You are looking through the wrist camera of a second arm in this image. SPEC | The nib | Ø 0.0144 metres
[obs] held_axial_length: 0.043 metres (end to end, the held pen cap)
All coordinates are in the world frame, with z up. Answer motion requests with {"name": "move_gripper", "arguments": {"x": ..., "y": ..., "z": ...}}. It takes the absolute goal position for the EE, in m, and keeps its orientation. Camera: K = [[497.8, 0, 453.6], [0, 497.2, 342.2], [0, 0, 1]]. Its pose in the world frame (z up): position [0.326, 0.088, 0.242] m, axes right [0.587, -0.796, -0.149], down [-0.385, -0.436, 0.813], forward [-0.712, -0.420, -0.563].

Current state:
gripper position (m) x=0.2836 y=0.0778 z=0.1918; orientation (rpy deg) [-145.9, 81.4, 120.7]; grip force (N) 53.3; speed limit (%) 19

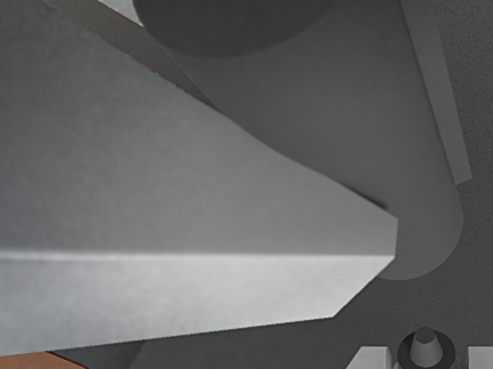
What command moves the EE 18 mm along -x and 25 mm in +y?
{"name": "move_gripper", "arguments": {"x": 0.2656, "y": 0.1028, "z": 0.1918}}
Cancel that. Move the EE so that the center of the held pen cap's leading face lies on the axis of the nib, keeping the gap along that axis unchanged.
{"name": "move_gripper", "arguments": {"x": 0.2845, "y": 0.0766, "z": 0.1904}}
